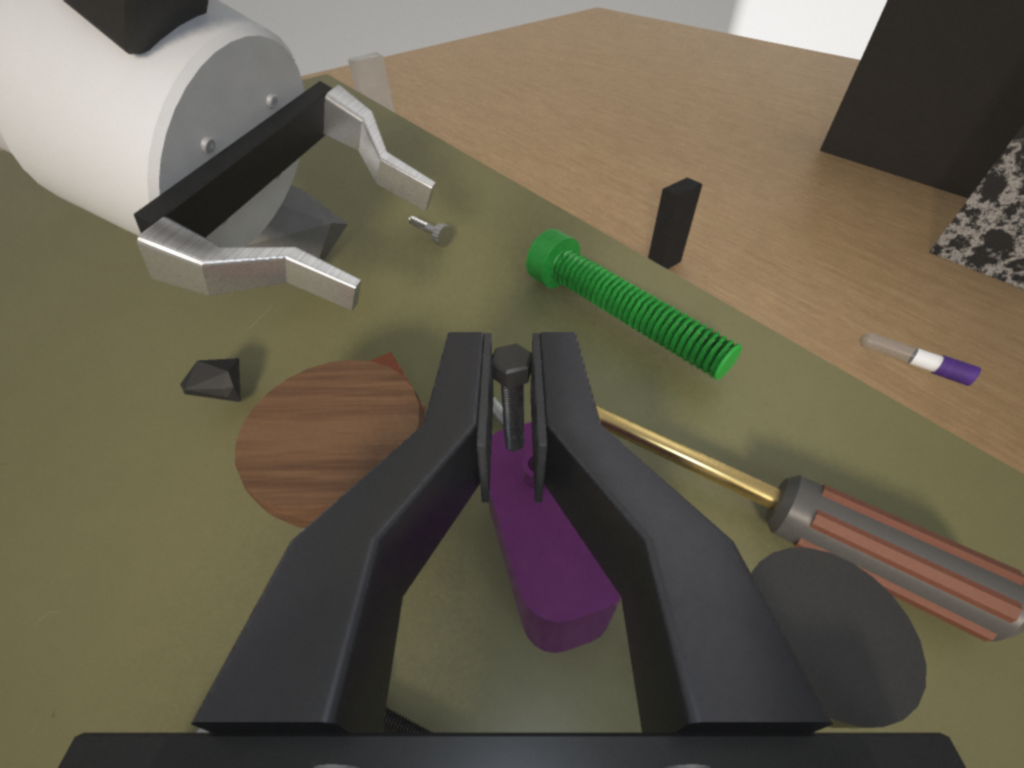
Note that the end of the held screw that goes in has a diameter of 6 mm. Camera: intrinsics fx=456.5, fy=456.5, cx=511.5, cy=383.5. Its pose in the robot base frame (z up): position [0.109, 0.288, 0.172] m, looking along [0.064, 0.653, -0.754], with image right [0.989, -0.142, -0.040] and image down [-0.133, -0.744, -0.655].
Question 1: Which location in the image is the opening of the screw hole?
(538, 463)
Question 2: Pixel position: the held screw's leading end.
(514, 443)
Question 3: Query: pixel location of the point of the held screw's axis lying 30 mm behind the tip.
(511, 372)
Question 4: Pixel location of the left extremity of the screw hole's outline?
(527, 463)
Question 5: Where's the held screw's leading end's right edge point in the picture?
(524, 443)
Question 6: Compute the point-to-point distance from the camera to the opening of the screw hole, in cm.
14.6 cm
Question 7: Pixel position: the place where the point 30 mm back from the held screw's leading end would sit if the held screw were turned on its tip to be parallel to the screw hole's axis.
(510, 375)
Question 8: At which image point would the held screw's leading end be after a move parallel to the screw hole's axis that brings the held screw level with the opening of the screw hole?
(515, 464)
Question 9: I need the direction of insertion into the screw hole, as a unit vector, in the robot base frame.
[0.00, 0.00, -1.00]
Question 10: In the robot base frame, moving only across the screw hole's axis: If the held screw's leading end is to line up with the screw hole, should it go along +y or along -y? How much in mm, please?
-y, 0.8 mm
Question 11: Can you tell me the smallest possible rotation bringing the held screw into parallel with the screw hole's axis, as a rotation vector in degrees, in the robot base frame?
[2, -1, 0]
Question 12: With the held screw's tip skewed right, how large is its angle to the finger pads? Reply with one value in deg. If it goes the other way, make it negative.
1
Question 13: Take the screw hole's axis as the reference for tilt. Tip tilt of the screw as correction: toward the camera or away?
As correction, the tip should be tilted 2° away from the camera.
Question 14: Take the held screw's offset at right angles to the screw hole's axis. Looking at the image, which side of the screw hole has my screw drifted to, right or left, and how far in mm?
Left, 7.1 mm
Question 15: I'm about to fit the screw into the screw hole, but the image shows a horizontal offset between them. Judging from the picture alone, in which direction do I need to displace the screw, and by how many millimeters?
Right, 7.1 mm.
